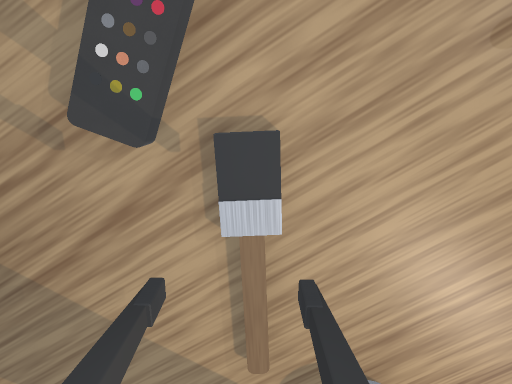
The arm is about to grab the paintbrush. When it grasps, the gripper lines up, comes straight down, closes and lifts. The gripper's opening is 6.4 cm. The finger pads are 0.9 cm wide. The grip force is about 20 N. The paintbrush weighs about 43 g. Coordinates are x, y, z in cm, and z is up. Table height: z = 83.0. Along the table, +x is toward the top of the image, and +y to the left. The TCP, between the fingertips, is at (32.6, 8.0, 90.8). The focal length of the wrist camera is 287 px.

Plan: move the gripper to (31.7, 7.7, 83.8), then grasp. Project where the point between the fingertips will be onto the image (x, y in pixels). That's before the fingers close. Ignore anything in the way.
(243, 242)

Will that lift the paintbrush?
Yes.
